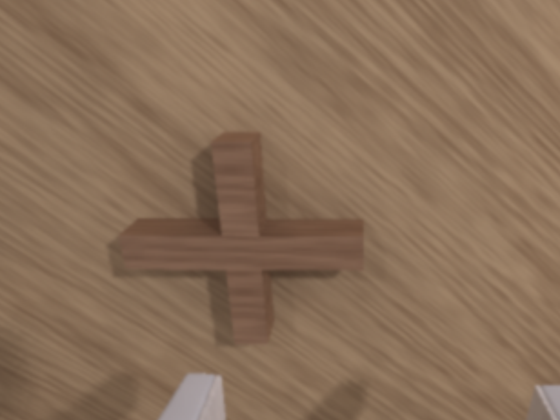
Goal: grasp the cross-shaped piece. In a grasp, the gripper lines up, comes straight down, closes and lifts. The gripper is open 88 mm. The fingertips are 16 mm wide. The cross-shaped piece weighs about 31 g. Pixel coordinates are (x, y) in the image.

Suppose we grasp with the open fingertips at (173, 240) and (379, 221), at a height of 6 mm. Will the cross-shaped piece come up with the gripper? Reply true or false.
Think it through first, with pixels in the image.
Way in: a finger hits the cross-shaped piece at (163, 269).
Answer: false
